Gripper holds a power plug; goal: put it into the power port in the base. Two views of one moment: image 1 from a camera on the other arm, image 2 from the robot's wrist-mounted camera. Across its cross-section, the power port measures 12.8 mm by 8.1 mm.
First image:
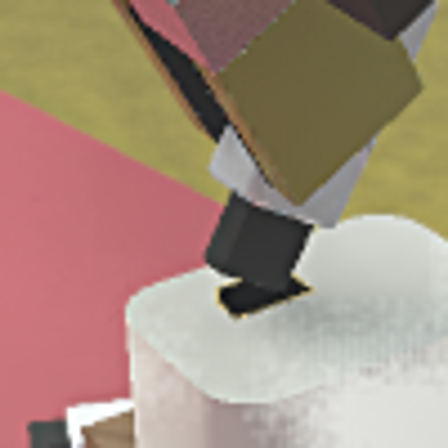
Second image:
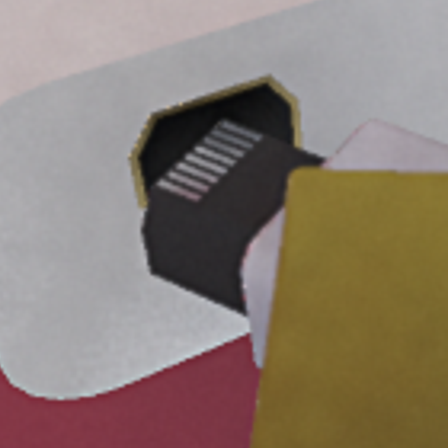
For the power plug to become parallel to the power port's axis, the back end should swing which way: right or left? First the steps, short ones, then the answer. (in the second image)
Tip at x=192, y=186
10 mm back along its center line: x=302, y=232
If it were straight, that would be at x=243, y=275
The difference has a component of 73.1 px right
At about 14.27 px/mm, that's 73.1 / 14.27 = 5.1 mm
Its back end leans asin(5.1 / 10) = 31° that way, so its tip points left
Final answer: left

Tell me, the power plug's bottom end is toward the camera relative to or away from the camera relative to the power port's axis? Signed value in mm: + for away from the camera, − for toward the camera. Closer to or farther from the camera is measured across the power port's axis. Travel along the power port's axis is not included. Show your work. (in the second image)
The second image: tip at x=192, y=186, power port at x=217, y=137
The first image: tip at x=238, y=274, power port at x=259, y=291
Let g be the gap along the axis, d the offset away from the second image's camera, and s the offset to the right in the second image
s ≈ -3.5 mm
In the second image it looks 2.2 mm out along the axis: 0.71 g + 0.71 d + 0.02 s = 2.2
In the first image it looks 2.5 mm out along the axis: 0.86 g - 0.35 d + 0.38 s = 2.5
Solving: g = 4.1 mm, d = -0.9 mm
Final answer: -0.9

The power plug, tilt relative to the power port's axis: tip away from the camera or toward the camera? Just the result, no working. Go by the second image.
toward

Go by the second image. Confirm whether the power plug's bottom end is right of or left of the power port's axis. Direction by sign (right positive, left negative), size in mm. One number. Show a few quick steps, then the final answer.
Tip at x=192, y=186, power port at x=217, y=137
Gap along the axis ≈ 4.1 mm
Pushed straight in, it lands at x=173, y=153
Its miss has a component of 46.2 px left
Scale that way ≈ 13.09 px/mm
Offset = 46.2 / 13.09 = 3.5 mm
Final answer: -3.5
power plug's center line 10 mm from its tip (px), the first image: x=267, y=208
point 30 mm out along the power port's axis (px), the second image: x=393, y=419
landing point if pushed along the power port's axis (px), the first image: x=238, y=299

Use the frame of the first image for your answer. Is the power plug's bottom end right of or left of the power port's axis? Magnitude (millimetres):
left, 3.1 mm

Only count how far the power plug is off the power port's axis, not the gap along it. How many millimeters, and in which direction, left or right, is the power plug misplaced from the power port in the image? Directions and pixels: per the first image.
3.1 mm, left
